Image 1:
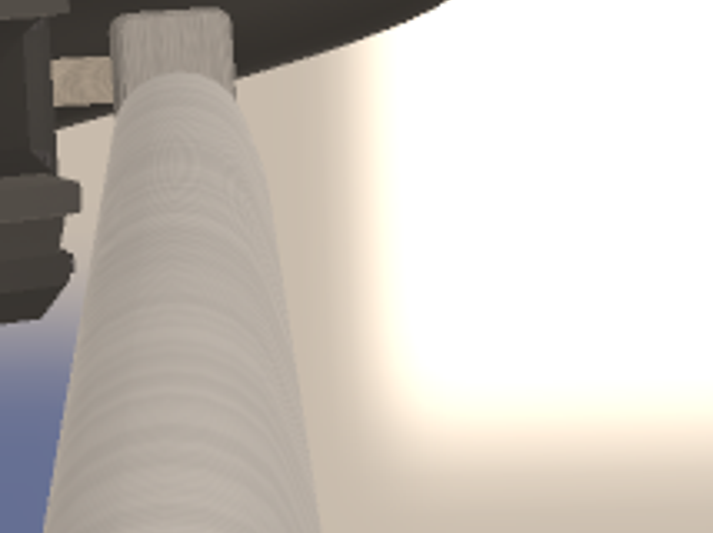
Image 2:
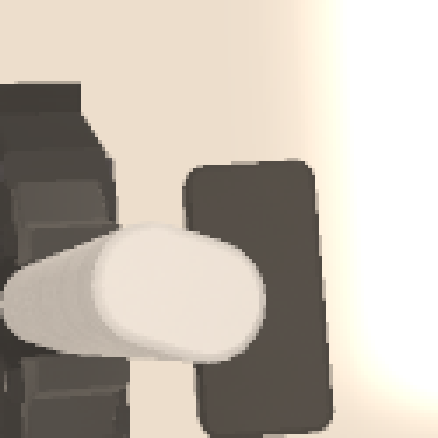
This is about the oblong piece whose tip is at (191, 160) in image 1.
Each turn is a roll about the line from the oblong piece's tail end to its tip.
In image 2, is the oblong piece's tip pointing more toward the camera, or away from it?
toward
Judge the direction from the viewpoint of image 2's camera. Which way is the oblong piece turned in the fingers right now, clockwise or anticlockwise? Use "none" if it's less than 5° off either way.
clockwise
